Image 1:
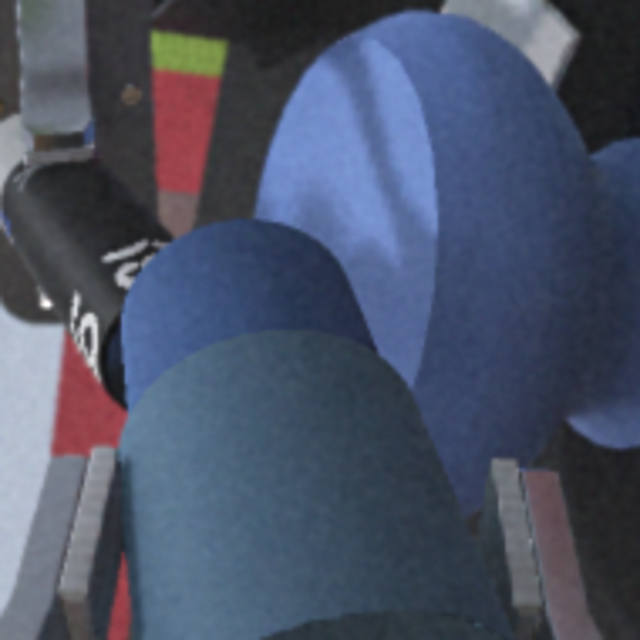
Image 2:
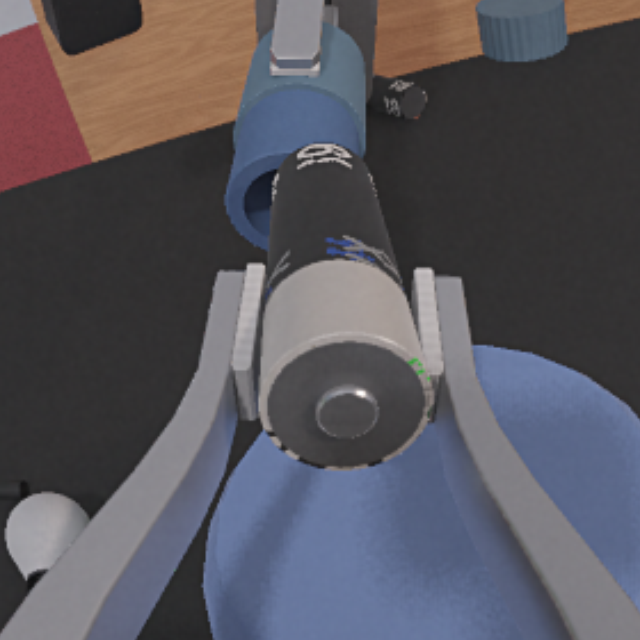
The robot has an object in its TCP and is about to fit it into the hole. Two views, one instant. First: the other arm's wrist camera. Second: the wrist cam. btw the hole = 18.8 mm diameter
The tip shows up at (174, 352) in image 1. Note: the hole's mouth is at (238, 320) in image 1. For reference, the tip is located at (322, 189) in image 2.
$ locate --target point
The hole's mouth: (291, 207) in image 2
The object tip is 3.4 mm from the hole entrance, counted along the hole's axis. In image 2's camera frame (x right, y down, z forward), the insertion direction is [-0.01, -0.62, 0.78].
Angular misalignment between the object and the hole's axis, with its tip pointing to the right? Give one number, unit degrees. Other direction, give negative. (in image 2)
-3

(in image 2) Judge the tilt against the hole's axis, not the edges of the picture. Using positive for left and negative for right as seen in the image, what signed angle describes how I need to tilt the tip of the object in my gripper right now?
-3°

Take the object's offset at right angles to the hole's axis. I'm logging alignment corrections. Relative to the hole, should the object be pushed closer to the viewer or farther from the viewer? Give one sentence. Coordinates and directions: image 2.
It should be pushed farther from the viewer.

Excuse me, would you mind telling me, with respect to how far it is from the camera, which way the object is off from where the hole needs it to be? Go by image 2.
Too near the camera

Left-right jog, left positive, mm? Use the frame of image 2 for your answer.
5.5 mm

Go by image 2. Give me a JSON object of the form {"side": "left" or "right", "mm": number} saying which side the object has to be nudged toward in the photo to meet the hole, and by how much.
{"side": "left", "mm": 5.5}

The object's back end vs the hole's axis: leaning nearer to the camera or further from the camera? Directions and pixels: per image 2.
Nearer

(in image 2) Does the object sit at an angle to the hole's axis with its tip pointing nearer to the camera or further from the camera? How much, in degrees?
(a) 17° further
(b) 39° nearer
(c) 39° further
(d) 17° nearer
a
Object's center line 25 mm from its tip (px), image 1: (105, 263)
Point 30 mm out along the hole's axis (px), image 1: (208, 194)
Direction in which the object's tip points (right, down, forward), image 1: [0.49, 0.46, -0.74]
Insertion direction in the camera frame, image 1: [0.21, 0.57, -0.79]
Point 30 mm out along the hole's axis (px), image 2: (279, 323)
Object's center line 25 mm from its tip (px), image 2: (328, 247)
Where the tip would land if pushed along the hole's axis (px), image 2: (323, 178)
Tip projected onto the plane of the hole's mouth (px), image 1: (177, 370)

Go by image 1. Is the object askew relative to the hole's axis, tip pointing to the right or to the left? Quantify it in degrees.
17° right

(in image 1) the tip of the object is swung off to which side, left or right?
right

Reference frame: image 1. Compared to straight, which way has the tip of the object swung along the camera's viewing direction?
Toward the camera

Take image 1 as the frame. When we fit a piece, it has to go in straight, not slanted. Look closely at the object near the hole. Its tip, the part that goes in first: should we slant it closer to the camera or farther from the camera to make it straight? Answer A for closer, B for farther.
B
